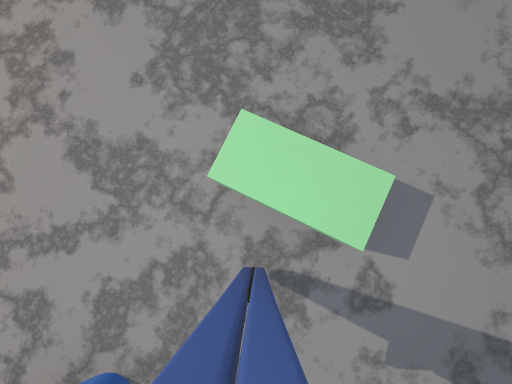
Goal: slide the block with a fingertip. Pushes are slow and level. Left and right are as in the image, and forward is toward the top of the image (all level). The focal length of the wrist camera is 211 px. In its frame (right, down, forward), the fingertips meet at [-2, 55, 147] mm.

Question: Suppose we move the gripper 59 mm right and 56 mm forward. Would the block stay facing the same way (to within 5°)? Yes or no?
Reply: No
